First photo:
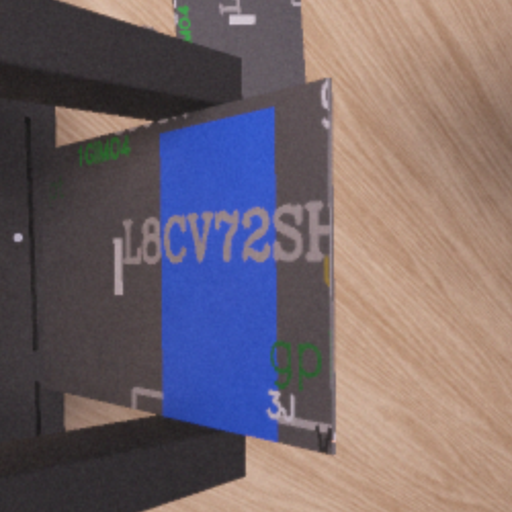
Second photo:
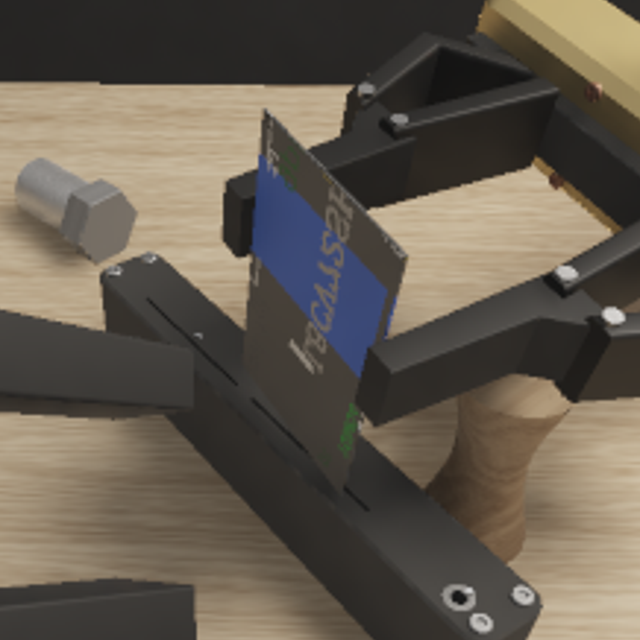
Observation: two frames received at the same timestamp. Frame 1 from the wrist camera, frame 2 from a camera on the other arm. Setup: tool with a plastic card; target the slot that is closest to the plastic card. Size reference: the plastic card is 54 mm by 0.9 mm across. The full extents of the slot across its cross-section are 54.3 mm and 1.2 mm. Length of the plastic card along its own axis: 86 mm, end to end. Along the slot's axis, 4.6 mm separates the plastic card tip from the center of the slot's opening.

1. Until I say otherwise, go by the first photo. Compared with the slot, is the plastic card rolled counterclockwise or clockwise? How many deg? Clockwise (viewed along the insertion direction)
clockwise, 5.1°
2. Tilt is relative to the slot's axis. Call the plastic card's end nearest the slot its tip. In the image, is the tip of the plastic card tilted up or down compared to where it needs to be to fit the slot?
down
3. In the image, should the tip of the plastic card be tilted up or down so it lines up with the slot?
up
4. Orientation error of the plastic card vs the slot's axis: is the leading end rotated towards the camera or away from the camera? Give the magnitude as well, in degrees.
towards, 0.8°
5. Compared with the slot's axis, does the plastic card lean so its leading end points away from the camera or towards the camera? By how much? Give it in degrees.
towards, 0.8°
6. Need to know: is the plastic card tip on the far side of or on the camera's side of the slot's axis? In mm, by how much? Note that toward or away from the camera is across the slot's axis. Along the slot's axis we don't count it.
far side, 3.0 mm
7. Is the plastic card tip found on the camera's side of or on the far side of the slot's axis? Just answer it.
far side
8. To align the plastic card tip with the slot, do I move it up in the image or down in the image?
up
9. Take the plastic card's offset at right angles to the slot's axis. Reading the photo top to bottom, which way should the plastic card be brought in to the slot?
Toward the top
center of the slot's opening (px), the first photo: x=31, y=236
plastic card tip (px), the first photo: x=44, y=269
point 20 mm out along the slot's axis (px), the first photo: x=71, y=245
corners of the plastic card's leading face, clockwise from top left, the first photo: x=41, y=156, x=45, y=157, x=47, y=381, x=44, y=382
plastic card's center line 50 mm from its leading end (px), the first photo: x=178, y=268
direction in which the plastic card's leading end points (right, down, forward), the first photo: [-0.68, 0.01, 0.73]
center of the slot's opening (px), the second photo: x=306, y=451
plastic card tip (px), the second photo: x=290, y=426
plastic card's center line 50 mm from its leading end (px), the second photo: x=310, y=301
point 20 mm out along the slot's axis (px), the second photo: x=312, y=400
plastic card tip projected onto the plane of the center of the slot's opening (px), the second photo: x=289, y=438
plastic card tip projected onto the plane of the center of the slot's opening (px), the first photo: x=36, y=266
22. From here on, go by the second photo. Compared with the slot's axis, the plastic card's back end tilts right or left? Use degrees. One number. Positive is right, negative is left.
2.5
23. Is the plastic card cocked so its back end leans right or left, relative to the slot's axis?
right
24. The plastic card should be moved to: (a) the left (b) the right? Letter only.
b
